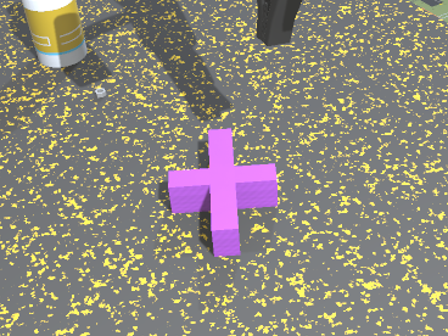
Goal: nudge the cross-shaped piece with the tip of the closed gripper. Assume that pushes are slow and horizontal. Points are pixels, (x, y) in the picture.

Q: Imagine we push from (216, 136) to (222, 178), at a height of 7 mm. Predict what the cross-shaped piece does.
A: It slides along with almost no turn.

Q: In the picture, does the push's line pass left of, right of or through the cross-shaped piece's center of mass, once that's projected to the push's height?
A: Through it

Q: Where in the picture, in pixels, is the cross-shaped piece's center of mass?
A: (223, 188)
